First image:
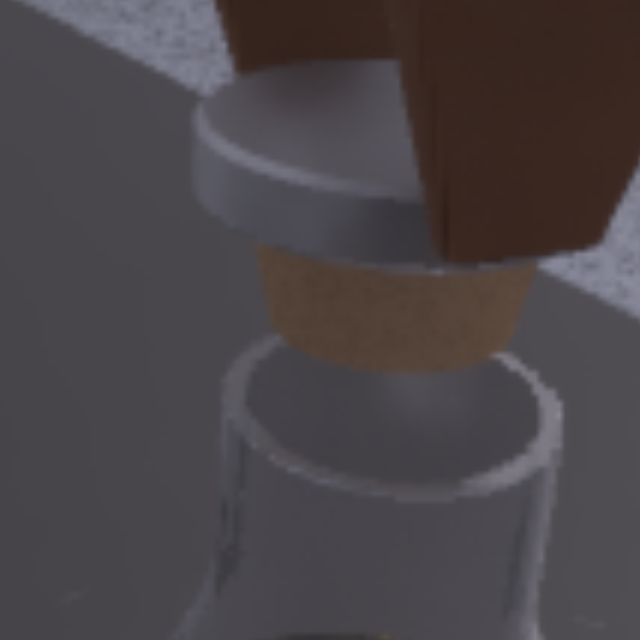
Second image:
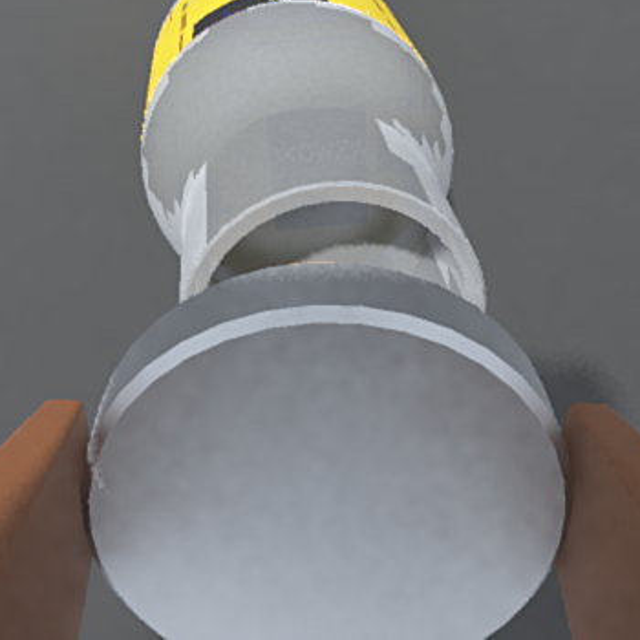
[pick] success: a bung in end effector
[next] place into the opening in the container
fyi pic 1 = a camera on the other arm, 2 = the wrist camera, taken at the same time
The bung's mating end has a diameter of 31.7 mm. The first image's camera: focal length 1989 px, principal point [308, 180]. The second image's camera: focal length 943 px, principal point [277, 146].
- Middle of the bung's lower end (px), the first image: [390, 321]
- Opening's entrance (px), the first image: [393, 399]
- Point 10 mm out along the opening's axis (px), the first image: [402, 319]

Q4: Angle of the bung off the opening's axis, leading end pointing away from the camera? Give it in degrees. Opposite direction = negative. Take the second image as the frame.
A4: 1.3
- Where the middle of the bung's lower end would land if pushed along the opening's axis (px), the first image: [383, 386]

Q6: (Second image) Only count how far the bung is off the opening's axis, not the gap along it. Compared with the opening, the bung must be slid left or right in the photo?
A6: Right

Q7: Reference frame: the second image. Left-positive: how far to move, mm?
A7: -2.8 mm
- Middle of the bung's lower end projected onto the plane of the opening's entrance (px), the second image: [310, 321]
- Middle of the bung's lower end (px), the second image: [318, 363]
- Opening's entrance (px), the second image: [334, 321]

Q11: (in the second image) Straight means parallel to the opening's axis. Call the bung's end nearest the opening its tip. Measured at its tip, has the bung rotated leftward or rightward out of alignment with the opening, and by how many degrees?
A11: Rightward, 4.7°

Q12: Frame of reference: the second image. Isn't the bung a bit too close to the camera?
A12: Yes

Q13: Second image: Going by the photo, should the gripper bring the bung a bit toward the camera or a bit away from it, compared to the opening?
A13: A bit away from the camera, 0.8 mm.
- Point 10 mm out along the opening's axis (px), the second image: [346, 373]
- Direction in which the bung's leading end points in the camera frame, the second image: [0.01, -0.40, 0.92]
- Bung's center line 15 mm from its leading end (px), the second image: [323, 456]

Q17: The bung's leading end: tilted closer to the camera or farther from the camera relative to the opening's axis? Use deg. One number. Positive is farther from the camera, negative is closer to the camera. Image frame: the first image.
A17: -4.4
